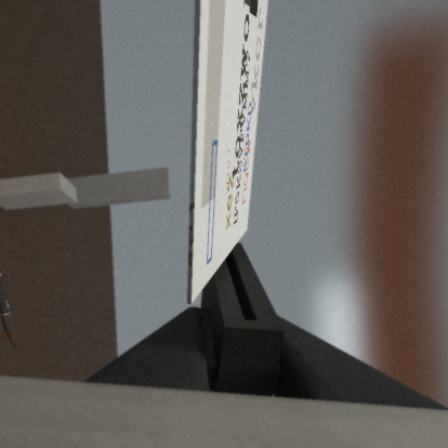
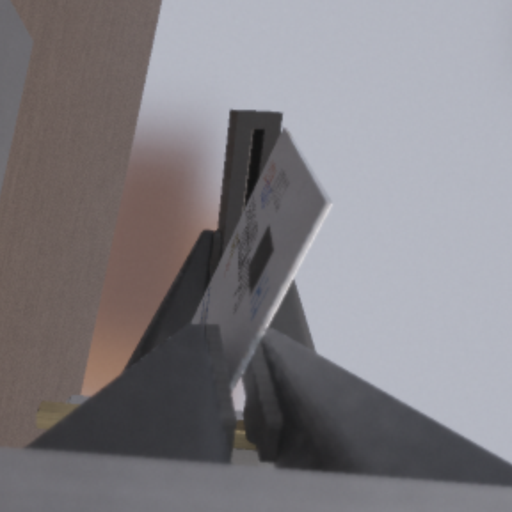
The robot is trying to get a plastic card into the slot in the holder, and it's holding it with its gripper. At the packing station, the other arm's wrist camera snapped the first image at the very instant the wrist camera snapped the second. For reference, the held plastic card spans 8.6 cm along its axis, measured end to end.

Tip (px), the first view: [223, 259]
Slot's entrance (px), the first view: [235, 273]
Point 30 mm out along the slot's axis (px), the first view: [252, 138]
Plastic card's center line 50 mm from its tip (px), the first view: [239, 10]
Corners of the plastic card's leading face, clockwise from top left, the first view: [242, 231], [245, 231], [193, 301], [189, 301]
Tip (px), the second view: [234, 234]
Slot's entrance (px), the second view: [244, 245]
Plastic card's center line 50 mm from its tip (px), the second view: [233, 300]
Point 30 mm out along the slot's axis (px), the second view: [254, 272]
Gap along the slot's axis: 2.4 mm
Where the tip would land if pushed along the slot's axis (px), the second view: [234, 232]
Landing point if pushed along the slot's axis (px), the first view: [222, 268]

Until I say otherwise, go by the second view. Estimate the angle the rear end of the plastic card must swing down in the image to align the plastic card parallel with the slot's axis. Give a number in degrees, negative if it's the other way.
-3.9

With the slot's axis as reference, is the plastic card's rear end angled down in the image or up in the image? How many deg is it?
Down, 3.9°

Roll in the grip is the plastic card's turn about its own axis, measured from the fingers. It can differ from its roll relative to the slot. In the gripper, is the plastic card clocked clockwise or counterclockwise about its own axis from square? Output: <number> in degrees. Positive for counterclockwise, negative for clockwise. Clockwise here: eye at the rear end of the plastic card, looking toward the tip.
-18.0

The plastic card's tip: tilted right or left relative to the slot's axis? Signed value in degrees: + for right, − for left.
3.2

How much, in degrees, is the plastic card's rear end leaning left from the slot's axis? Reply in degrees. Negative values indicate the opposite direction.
3.2

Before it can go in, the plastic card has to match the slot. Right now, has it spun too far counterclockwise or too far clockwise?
clockwise

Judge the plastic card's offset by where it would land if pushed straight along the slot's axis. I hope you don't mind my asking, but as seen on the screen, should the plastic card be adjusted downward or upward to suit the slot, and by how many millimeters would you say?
Downward, 3.1 mm

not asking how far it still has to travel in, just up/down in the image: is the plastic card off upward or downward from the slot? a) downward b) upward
b

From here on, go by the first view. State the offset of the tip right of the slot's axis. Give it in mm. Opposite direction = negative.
-3.2
